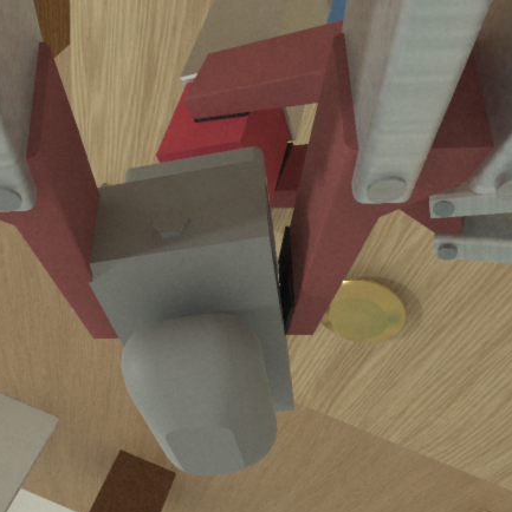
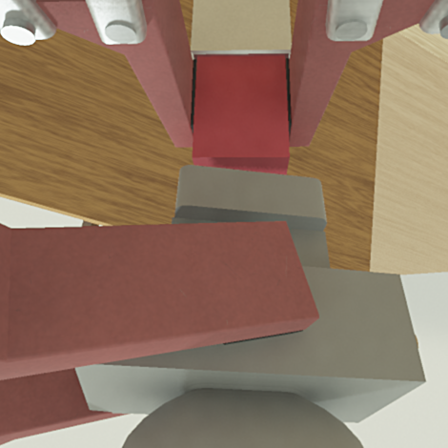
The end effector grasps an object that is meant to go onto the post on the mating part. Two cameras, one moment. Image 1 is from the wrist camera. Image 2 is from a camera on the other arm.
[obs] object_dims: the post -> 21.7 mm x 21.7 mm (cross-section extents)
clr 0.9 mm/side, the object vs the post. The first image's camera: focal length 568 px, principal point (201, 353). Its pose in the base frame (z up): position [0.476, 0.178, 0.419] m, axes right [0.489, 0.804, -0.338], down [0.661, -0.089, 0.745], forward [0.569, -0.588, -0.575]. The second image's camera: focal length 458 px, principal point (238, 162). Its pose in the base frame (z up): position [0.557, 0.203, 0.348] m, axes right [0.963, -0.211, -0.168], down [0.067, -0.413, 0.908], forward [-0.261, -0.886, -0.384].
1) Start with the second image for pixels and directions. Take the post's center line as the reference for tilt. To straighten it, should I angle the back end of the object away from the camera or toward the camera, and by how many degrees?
Away from the camera, 16 degrees
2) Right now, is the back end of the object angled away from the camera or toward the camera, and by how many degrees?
Toward the camera, 16 degrees
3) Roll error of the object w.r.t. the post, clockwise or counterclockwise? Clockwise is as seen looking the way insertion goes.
clockwise
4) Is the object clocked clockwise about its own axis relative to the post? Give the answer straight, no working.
yes
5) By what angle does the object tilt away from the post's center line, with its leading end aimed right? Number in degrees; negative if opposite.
0
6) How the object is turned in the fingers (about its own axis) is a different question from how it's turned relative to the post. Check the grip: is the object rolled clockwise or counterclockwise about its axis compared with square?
counterclockwise
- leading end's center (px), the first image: (204, 211)
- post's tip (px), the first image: (213, 184)
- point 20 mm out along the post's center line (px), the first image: (192, 246)
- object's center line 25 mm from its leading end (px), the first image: (205, 291)
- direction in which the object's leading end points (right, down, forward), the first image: [0.00, -0.82, 0.57]
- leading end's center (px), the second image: (241, 211)
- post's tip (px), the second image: (241, 176)
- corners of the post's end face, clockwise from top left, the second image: (191, 157), (289, 157), (283, 192), (201, 192)
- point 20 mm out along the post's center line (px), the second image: (241, 258)
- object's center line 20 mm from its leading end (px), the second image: (241, 291)
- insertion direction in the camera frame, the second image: [0.01, -0.91, 0.42]
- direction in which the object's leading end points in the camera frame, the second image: [0.00, -0.76, 0.65]
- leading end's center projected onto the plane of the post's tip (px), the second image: (241, 176)
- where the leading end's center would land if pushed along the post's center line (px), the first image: (213, 184)
